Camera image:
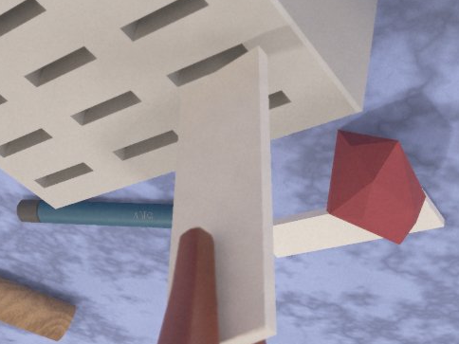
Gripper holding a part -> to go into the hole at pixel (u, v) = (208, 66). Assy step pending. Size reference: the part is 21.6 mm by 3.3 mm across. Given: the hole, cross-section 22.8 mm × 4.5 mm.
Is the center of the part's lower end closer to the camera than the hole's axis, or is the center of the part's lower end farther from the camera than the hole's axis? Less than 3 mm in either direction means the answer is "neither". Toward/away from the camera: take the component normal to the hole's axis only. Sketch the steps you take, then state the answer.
Leading end at [223, 74], hole at [208, 66]
Gap along the axis ≈ 6.1 mm
Pushed straight in, it lands at [228, 54]
Its miss has a component of 17.1 px closer to the camera
Scale that way ≈ 3.08 px/mm
Offset = 17.1 / 3.08 = 5.6 mm
So: Closer

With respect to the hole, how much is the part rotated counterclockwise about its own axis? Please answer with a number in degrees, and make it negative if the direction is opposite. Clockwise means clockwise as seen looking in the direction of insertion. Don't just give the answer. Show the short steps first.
Across its leading end, its midline runs from [185, 97] to [262, 49]
Matched to the hole, that would run from [185, 96] to [263, 50]
So it's rolled about 1° counterclockwise
So: 1

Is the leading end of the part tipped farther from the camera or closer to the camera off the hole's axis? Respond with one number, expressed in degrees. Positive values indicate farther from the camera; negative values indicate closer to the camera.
11

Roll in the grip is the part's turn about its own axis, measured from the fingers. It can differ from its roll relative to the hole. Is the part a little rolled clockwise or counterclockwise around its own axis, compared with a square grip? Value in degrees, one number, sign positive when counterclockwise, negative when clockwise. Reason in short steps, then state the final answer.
Across its leading end, its midline runs from [185, 97] to [262, 49]
Square in the fingers, that would run from [189, 100] to [259, 46]
So it's rolled about 7° clockwise
So: -7
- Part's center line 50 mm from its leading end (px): [219, 246]
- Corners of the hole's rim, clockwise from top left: [165, 75], [241, 43], [253, 56], [177, 87]
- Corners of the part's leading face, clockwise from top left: [181, 92], [258, 44], [267, 54], [190, 101]
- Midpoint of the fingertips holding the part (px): [215, 247]
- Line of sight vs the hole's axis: 47°
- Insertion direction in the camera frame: [0.19, -0.87, 0.46]
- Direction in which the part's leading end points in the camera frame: [0.01, -0.80, 0.60]
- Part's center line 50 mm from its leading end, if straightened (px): [174, 265]
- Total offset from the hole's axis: 6.7 mm
